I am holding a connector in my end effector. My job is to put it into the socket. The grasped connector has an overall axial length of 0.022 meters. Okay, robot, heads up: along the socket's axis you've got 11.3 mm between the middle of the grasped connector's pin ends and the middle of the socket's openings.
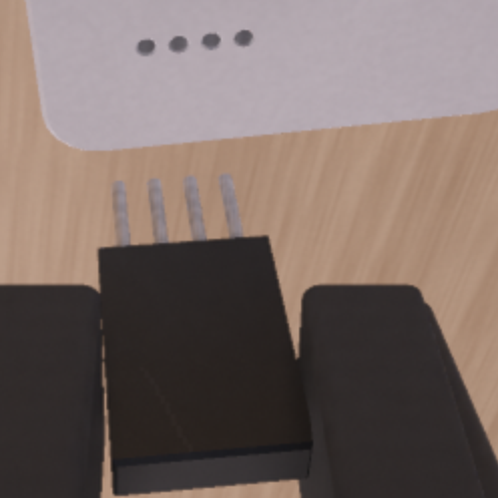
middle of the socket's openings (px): (195, 42)
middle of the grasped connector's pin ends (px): (171, 181)
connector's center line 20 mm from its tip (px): (208, 439)
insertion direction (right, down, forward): [-0.10, -0.60, 0.80]
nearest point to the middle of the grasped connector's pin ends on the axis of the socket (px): (215, 144)
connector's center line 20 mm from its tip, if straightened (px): (208, 439)
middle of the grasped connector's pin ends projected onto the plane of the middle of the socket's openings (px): (157, 78)

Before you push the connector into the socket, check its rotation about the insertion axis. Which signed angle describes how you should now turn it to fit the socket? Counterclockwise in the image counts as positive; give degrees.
+3°

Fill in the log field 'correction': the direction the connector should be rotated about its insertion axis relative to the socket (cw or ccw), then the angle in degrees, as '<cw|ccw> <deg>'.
ccw 3

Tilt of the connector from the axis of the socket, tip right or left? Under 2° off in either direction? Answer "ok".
ok

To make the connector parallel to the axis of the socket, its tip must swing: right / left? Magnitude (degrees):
0°

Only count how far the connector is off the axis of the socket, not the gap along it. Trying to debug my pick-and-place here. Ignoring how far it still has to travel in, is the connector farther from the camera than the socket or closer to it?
Farther

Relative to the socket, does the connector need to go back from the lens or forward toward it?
Forward toward the lens, 3 mm.
